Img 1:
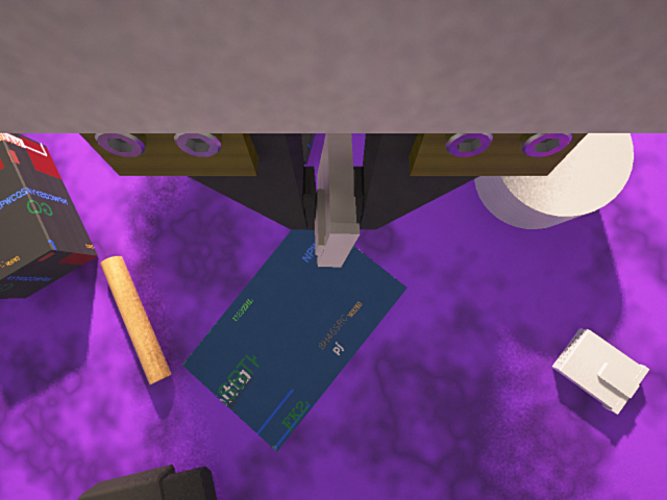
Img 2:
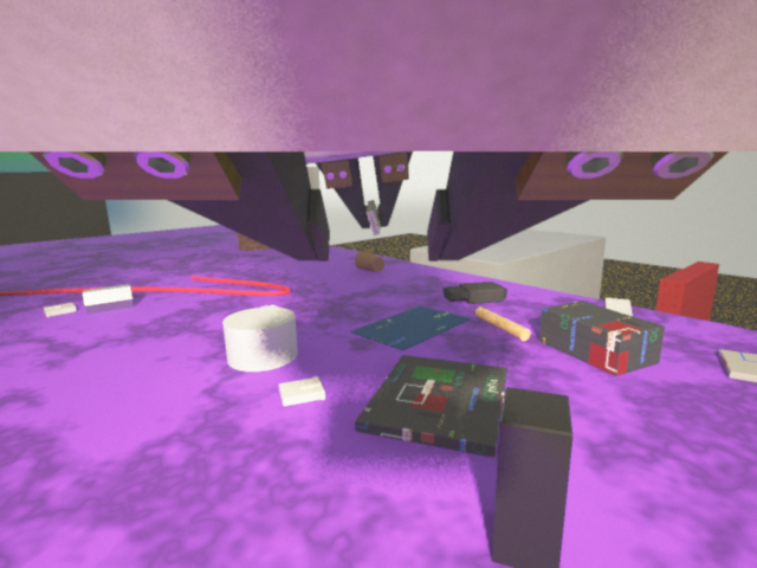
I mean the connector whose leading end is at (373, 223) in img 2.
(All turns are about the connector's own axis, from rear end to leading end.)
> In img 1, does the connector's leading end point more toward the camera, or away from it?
away
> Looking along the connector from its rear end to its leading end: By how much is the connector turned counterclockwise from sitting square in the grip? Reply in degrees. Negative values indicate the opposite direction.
-9
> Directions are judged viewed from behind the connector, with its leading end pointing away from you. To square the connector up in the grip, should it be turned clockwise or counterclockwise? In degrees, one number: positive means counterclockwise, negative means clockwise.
+9
